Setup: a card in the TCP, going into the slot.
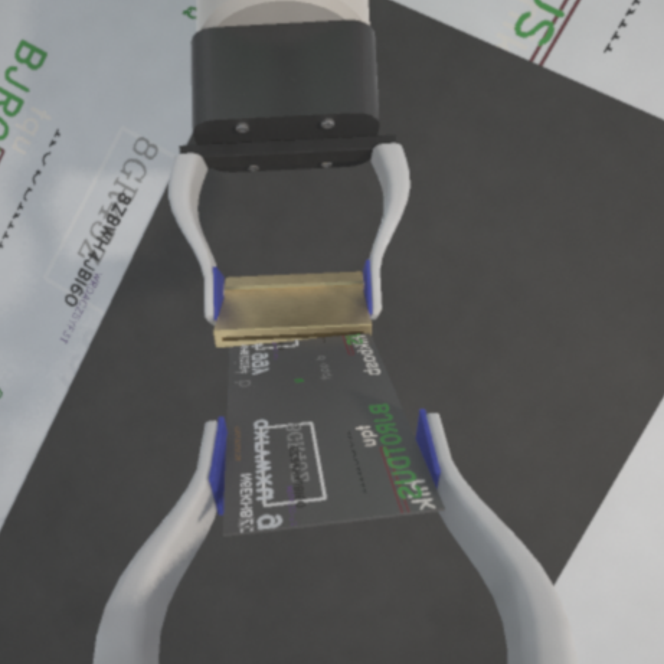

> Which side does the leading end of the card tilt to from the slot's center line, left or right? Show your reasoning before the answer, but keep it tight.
Leading end at x=300, y=340
50 mm back along its center line: x=316, y=425
If it were straight, that would be at x=299, y=426
The difference has a component of 17.5 px right
At about 3.34 px/mm, that's 17.5 / 3.34 = 5.2 mm
Its rear end leans asin(5.2 / 50) = 6° that way, so its leading end points left
Answer: Left
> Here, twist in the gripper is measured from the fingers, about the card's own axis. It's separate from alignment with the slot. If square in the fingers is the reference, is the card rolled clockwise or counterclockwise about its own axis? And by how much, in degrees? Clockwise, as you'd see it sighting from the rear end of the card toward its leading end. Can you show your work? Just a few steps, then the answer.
Across its leading end, its midline runs from x=233, y=346 to x=366, y=334
Square in the fingers, that would run from x=233, y=346 to x=366, y=334
So it's rolled about 0°
Answer: 0°
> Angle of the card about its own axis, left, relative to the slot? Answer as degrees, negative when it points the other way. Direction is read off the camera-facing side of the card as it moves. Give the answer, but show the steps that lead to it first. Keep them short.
Across its leading end, its midline runs from x=233, y=346 to x=366, y=334
Matched to the slot, that would run from x=233, y=346 to x=366, y=334
So it's rolled about 0°
Answer: 0
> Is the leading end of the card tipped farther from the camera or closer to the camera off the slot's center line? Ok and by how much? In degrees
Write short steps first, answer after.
Leading end at x=300, y=340
50 mm back along its center line: x=316, y=425
If it were straight, that would be at x=299, y=426
The difference has a component of 0.6 px closer to the camera
At about 2.57 px/mm, that's 0.6 / 2.57 = 0.2 mm
Its rear end leans asin(0.2 / 50) = 0° that way
Answer: 0°
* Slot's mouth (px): x=292, y=336
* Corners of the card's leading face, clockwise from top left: x=233, y=345, x=366, y=333, x=366, y=335, x=233, y=347
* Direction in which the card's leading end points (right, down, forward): [-0.11, -0.53, 0.84]
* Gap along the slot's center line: 3.0 mm
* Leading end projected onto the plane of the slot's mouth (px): x=300, y=336
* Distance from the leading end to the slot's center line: 3.0 mm
